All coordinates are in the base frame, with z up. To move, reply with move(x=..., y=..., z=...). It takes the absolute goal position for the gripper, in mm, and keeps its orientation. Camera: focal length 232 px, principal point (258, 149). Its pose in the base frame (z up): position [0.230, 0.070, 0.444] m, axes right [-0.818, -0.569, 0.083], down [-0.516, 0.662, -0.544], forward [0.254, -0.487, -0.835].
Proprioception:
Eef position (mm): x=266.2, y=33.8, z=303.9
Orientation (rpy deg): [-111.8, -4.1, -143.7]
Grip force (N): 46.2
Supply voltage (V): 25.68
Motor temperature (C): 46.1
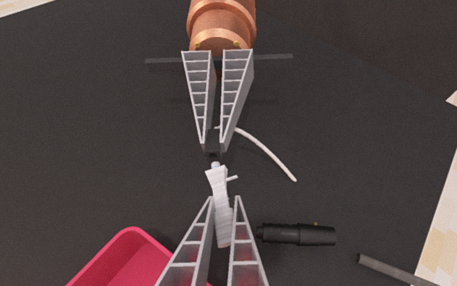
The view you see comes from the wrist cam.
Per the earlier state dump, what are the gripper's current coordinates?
x=266.2, y=33.8, z=303.9
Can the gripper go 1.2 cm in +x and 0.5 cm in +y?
move(x=278.2, y=38.8, z=303.9)
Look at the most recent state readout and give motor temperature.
46.1 C
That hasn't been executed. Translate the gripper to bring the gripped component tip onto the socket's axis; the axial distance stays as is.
move(x=268.3, y=34.7, z=306.4)
